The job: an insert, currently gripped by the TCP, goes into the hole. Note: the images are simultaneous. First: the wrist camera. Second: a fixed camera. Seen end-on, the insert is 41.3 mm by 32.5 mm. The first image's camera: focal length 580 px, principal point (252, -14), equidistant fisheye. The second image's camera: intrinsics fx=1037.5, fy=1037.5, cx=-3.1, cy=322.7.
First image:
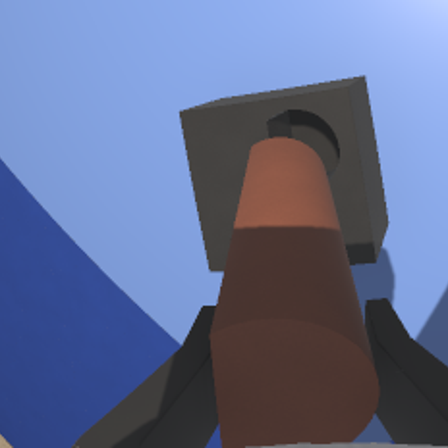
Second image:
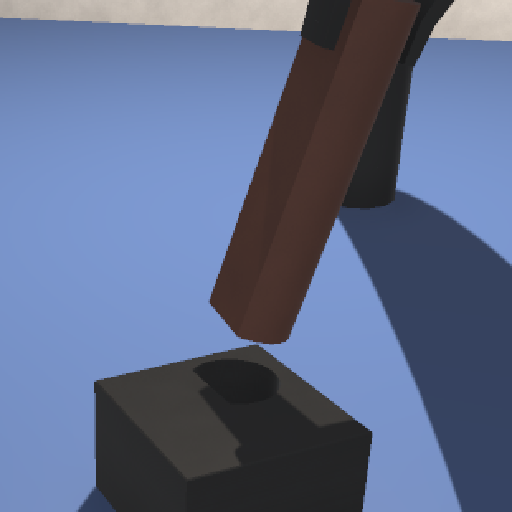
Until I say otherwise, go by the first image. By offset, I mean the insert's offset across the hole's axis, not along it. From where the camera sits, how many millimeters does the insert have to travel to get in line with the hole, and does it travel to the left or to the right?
1 mm, to the left
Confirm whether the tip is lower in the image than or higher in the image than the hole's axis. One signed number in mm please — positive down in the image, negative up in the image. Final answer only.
6
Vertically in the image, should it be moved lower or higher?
Higher
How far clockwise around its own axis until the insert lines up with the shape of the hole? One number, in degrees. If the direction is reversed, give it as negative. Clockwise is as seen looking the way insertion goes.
-8
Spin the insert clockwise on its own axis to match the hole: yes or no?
no
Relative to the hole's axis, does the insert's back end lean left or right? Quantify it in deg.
right, 16 degrees
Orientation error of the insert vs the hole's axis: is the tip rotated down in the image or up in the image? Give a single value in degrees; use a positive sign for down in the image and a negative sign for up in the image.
-2
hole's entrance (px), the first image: (296, 152)
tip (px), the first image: (280, 182)
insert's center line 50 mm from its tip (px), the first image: (279, 224)
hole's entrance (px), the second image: (233, 380)
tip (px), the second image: (245, 321)
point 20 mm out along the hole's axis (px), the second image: (235, 343)
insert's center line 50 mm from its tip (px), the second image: (282, 221)
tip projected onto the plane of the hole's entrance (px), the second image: (241, 386)
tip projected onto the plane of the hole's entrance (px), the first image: (299, 164)
